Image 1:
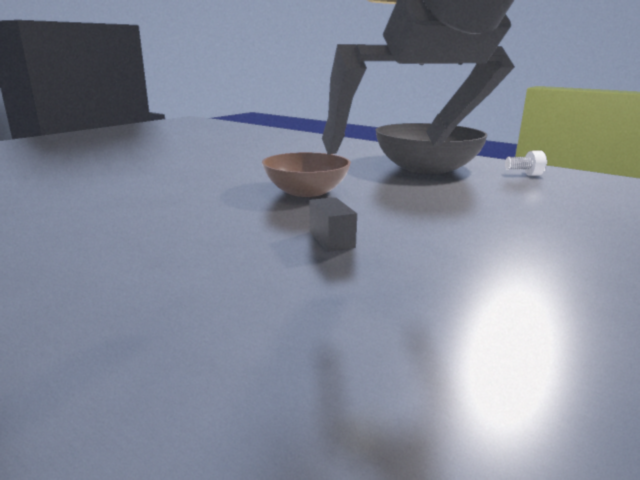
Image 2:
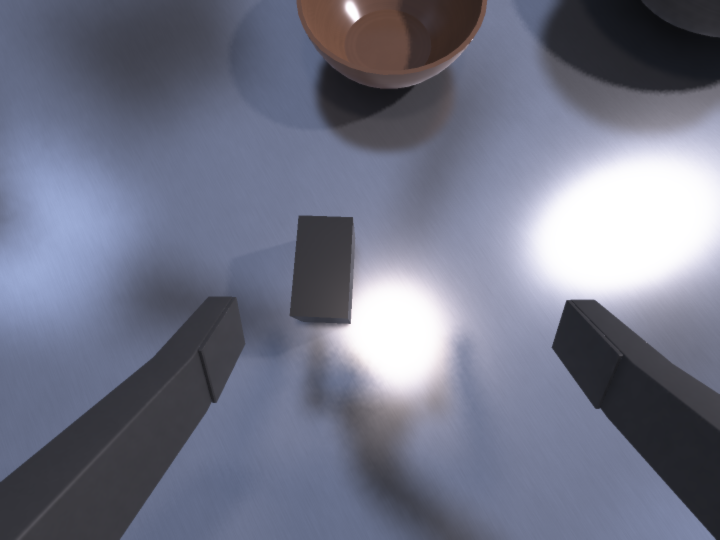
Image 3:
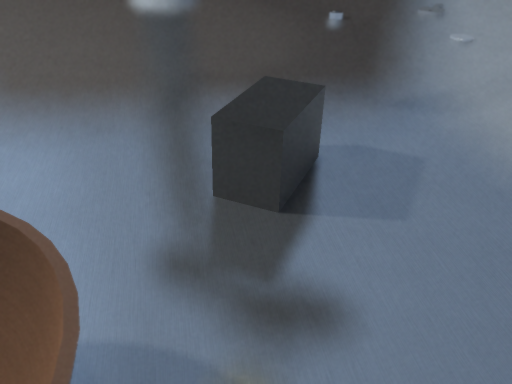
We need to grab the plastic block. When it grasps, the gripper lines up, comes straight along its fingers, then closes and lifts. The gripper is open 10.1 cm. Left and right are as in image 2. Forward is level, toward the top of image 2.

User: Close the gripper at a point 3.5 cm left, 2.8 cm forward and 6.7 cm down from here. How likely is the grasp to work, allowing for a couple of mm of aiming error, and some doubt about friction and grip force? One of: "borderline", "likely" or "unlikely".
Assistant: likely
